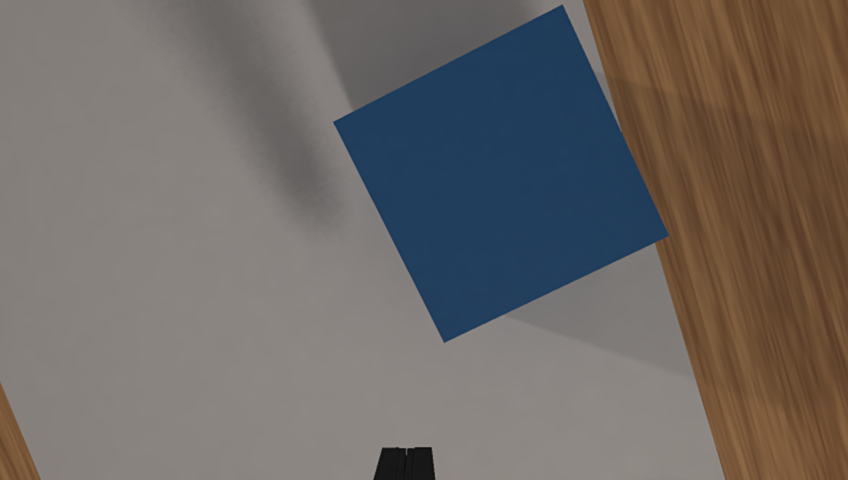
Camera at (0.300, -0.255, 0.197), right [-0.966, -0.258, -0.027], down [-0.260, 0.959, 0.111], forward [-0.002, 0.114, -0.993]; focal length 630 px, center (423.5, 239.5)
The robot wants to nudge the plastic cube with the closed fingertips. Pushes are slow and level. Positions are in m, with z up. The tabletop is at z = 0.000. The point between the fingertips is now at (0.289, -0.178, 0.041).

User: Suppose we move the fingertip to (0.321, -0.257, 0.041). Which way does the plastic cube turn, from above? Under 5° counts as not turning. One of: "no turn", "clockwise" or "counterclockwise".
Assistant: clockwise
